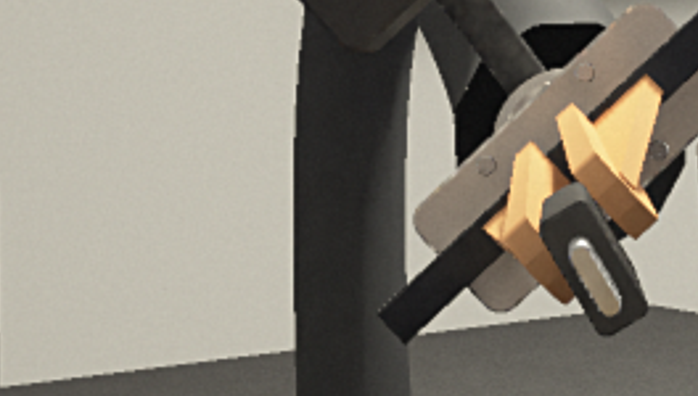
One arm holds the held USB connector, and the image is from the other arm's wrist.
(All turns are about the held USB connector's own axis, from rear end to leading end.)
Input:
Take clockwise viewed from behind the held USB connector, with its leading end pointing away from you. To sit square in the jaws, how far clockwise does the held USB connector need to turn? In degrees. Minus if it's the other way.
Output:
12
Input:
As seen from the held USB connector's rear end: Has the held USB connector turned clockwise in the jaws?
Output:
no
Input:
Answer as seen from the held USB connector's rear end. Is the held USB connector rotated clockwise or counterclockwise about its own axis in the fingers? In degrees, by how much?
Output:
12 degrees counterclockwise
